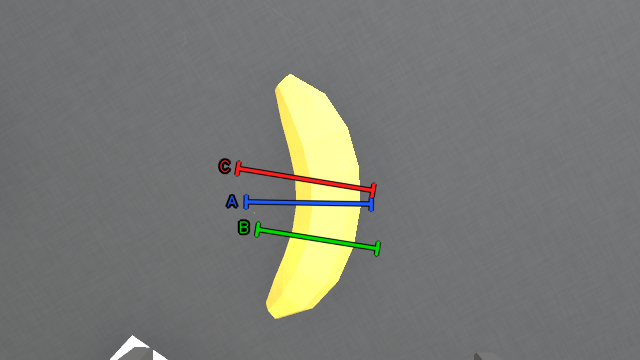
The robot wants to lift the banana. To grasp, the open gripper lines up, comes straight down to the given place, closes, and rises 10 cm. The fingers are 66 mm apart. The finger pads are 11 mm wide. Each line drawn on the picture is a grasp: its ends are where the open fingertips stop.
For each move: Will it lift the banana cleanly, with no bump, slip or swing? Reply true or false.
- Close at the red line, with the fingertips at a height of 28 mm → false
